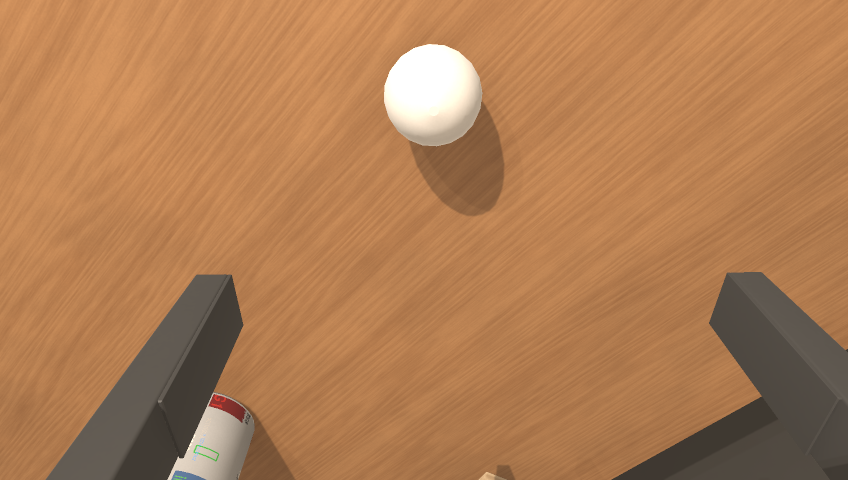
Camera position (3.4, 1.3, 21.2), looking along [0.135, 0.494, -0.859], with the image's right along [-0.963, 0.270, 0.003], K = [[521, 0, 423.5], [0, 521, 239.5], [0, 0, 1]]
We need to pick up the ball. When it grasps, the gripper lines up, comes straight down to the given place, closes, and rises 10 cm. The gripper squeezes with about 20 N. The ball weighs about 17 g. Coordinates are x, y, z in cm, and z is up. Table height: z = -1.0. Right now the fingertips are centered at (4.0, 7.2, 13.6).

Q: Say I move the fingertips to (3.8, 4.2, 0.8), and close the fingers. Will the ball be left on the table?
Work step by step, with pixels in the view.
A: Open fingertips: (313, 21) and (553, 20)
Their height above the table: 1.8 cm
Way in: clear.
Between the pads: nothing. They close 0.2 cm to the side of it.
Answer: Yes
